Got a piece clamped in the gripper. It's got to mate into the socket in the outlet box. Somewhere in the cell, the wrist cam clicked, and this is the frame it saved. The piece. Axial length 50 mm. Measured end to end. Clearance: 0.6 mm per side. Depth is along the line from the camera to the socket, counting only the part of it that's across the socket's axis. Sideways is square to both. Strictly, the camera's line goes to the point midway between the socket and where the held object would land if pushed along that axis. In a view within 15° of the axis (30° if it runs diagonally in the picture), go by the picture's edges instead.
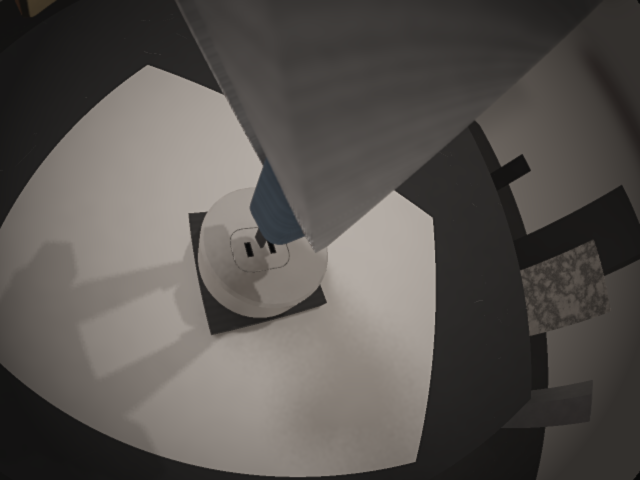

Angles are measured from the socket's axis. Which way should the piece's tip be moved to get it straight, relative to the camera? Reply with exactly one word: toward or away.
toward
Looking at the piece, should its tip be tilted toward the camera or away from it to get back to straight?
toward
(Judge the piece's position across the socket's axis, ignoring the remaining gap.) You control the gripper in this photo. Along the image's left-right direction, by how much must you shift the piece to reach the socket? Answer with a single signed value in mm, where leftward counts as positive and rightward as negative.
+1.6 mm
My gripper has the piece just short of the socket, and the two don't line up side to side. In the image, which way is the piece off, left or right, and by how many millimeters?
Right, 1.6 mm
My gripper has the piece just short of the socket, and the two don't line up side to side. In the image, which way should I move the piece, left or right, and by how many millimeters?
Left, 1.6 mm
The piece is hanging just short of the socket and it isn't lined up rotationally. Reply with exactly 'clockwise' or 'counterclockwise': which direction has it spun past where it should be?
counterclockwise
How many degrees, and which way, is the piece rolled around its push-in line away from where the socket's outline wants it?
12° counterclockwise.
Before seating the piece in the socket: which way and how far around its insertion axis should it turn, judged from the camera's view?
clockwise 12°
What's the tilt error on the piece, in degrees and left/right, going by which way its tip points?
3° right
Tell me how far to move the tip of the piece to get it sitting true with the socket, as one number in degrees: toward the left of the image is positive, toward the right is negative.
3°
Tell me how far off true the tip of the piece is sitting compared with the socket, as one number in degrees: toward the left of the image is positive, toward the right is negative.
-3°
